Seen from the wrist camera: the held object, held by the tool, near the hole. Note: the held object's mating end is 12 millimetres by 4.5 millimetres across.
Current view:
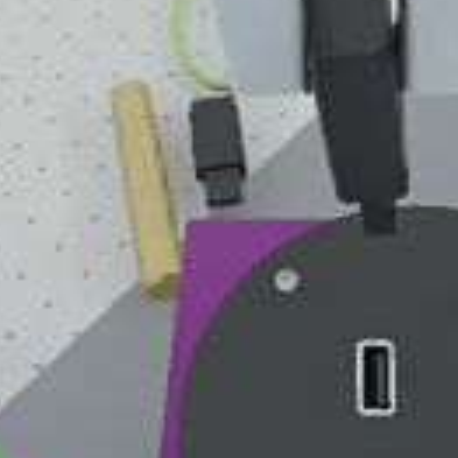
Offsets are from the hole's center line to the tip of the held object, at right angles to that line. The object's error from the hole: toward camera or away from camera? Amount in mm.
Away from camera, 1.7 mm.
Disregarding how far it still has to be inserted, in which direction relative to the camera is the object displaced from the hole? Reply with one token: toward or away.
away
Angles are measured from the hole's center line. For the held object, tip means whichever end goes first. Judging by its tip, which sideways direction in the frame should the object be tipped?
Left
